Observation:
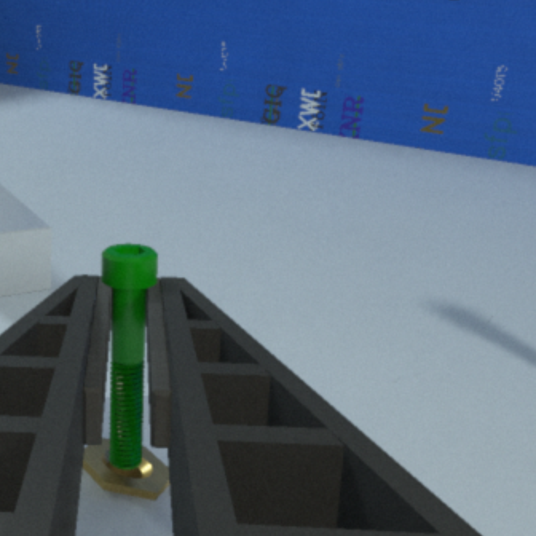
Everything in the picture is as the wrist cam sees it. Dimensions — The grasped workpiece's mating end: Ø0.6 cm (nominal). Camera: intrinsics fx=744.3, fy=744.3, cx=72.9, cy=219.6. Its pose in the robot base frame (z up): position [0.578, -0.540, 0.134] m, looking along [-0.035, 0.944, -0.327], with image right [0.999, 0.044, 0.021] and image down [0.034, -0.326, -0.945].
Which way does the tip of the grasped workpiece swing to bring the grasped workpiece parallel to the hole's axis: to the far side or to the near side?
near side

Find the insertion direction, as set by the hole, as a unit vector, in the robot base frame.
[-0.21, -0.14, -0.97]

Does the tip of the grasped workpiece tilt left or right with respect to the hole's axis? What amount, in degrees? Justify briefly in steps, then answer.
Tip at (125, 461)
30 mm back along its center line: (128, 302)
If it were straight, that would be at (170, 303)
The difference has a component of 39.8 px left
At about 5.97 px/mm, that's 39.8 / 5.97 = 6.7 mm
Its back end leans asin(6.7 / 30) = 13° that way, so its tip points right
Final answer: right, 13°

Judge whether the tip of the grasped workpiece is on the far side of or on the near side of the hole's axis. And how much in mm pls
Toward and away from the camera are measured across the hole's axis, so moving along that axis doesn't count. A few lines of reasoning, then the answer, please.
Tip at (125, 461), hole at (126, 463)
Gap along the axis ≈ 1.7 mm
Pushed straight in, it lands at (123, 469)
Its miss has a component of 7.3 px to the near side
Scale that way ≈ 2.69 px/mm
Offset = 7.3 / 2.69 = 2.7 mm
Final answer: near side, 2.7 mm
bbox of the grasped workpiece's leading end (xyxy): [109, 452, 141, 470]
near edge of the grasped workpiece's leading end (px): (123, 470)
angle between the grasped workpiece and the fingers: 90°
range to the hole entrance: 14.2 cm
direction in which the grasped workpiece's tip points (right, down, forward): [0.00, 0.97, 0.25]
